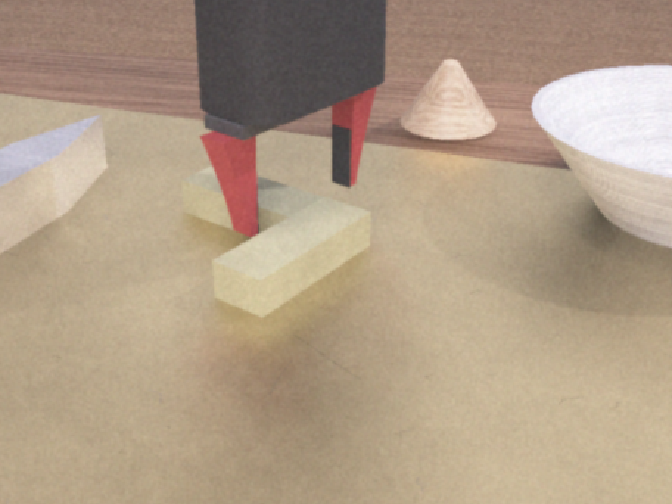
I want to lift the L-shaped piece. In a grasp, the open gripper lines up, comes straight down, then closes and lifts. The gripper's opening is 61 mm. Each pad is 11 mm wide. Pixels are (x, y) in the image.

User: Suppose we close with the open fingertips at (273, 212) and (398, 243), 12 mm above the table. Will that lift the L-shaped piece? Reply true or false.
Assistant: false
